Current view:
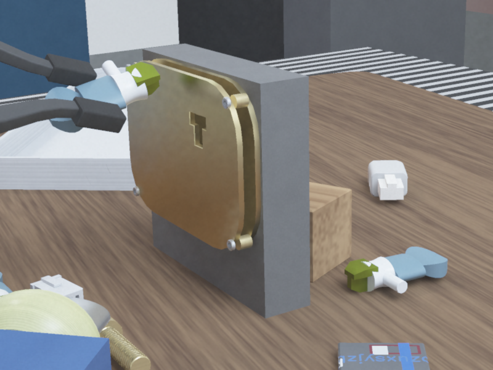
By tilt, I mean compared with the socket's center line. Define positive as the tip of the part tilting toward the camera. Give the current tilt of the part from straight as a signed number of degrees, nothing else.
11

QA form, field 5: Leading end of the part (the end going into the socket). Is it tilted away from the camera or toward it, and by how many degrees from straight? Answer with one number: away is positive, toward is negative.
-11°

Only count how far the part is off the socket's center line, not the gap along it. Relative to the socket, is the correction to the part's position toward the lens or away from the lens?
Toward the lens

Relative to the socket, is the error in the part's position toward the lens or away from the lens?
Away from the lens

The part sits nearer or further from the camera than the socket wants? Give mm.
Further, 14.9 mm.

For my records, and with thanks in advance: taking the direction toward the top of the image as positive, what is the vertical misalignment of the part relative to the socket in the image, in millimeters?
+22.5 mm

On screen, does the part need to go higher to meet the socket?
No

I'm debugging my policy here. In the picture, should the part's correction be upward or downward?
Downward

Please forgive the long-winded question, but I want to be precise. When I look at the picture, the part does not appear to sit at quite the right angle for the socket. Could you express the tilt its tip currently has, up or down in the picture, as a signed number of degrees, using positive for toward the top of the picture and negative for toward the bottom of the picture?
+11°

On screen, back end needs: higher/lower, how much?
Higher, 11°
